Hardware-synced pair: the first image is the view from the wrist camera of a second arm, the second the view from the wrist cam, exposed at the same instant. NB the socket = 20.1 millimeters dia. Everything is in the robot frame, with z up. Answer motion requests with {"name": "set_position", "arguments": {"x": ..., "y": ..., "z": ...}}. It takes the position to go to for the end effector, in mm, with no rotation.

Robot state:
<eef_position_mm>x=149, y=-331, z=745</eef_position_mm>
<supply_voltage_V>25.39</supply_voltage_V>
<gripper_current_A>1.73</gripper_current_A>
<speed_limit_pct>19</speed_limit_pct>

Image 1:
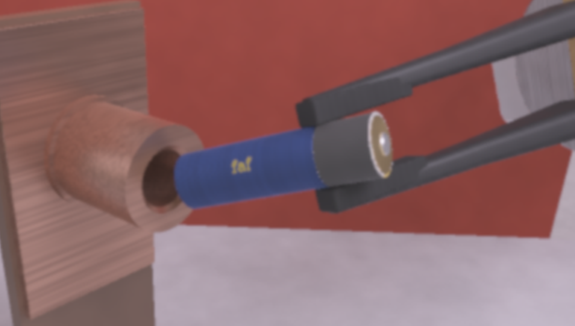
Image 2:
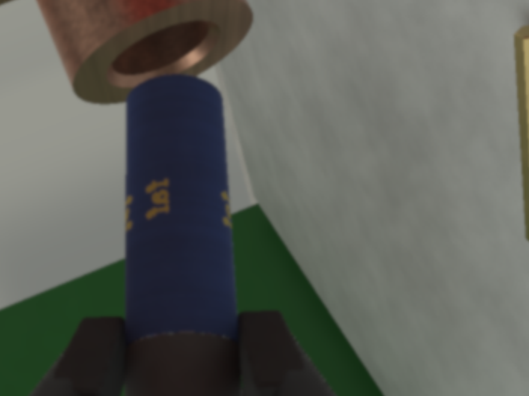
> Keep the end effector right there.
{"name": "set_position", "arguments": {"x": 149, "y": -331, "z": 745}}
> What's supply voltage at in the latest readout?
25.39 V
